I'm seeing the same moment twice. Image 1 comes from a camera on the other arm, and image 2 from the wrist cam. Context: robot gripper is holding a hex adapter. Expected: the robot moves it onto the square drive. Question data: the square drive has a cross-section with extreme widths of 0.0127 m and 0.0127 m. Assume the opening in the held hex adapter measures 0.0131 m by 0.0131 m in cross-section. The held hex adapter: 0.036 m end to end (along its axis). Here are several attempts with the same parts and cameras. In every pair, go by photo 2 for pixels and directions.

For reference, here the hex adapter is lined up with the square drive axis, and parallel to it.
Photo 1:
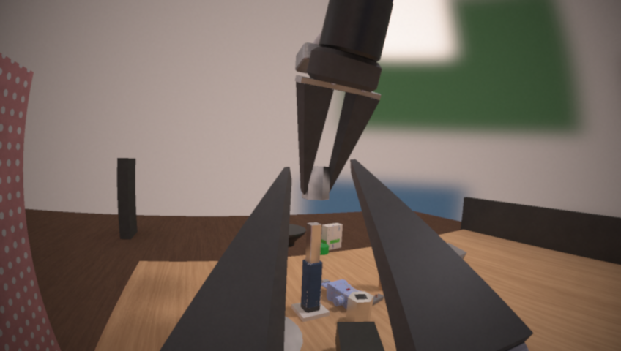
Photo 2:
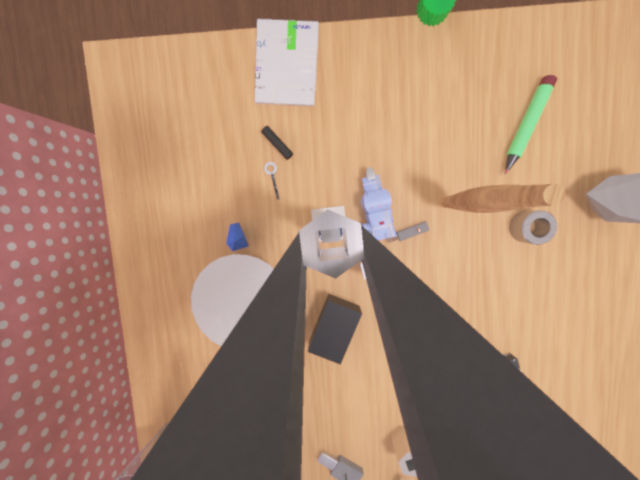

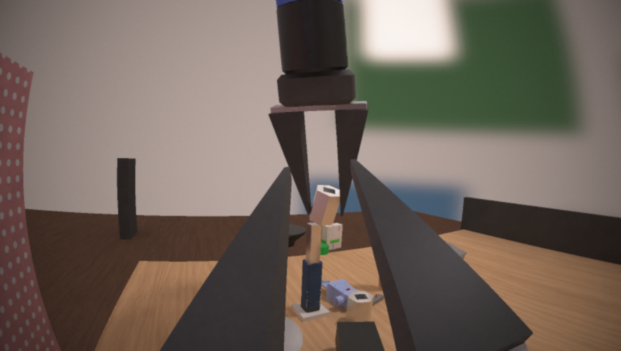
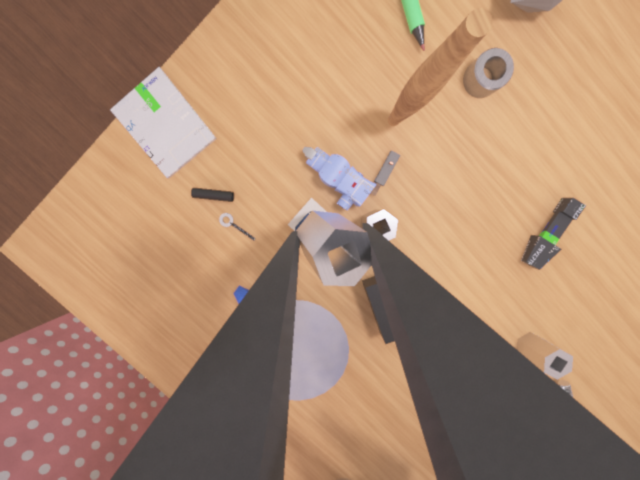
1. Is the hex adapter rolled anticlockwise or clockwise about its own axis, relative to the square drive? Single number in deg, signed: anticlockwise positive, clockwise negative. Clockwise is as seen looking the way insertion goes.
-27
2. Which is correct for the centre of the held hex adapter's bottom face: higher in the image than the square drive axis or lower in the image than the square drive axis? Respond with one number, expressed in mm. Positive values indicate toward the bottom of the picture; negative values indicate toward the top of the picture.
-1.3
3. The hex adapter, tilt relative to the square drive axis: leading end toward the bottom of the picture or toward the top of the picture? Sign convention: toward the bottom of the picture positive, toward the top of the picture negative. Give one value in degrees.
-12
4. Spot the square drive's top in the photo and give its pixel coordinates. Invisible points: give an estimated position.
(308, 235)
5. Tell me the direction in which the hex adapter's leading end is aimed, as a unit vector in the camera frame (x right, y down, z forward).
[-0.29, -0.32, 0.90]

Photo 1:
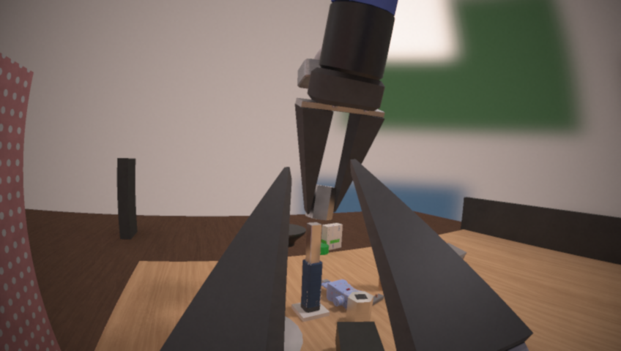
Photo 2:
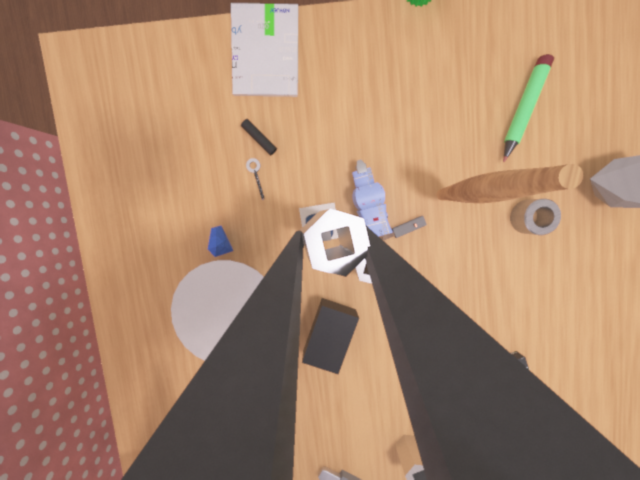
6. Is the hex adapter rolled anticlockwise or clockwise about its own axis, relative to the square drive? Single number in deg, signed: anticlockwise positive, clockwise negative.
+5
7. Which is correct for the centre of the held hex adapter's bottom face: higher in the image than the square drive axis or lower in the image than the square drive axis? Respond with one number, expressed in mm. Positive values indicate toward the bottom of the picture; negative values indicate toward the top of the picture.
+2.8
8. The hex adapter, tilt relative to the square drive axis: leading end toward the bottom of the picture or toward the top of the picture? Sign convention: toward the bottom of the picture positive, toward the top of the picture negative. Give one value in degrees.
+1
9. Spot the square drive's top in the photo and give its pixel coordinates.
(319, 231)
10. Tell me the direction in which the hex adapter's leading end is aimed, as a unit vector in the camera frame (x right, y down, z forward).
[-0.12, -0.09, 0.99]

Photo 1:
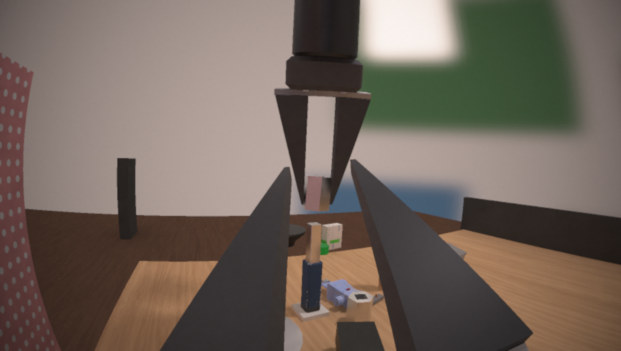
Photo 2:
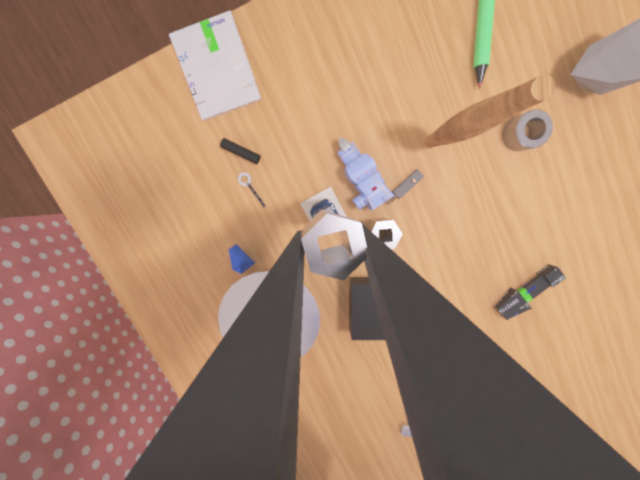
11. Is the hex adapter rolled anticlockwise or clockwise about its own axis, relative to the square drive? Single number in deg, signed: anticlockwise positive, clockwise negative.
-14
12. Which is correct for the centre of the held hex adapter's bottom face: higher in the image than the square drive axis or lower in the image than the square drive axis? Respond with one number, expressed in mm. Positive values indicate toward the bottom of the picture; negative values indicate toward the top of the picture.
+7.1
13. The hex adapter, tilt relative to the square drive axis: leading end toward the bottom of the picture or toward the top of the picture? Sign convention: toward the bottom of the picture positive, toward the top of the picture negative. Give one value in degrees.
+1
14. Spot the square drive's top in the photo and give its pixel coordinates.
(326, 220)
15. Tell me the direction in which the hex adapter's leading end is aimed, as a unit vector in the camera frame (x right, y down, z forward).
[-0.06, -0.15, 0.99]

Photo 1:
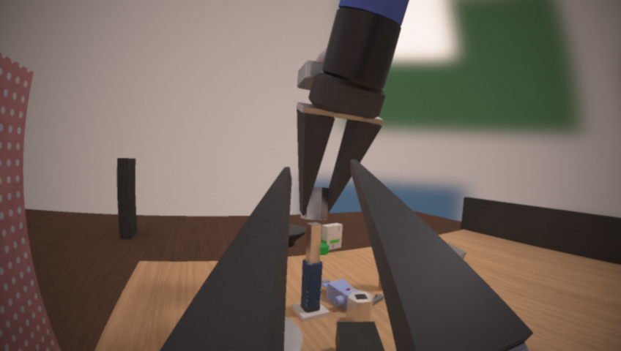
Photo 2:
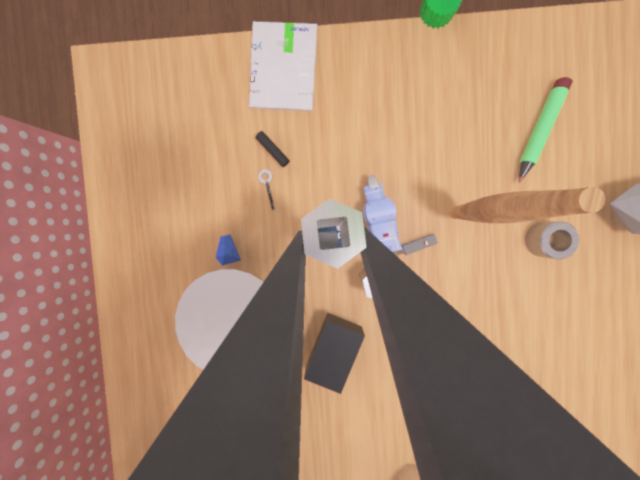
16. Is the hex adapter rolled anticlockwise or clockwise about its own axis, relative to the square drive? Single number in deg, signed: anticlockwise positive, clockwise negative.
0
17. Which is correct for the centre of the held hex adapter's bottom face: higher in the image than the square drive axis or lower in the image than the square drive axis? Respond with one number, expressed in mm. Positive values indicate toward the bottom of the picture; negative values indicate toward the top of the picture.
-3.7
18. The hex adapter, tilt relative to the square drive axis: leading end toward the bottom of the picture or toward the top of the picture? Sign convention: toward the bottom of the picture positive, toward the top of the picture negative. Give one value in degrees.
+7
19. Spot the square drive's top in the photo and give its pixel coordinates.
(327, 244)
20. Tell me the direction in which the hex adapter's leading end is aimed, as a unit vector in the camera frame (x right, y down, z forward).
[-0.02, 0.06, 1.00]
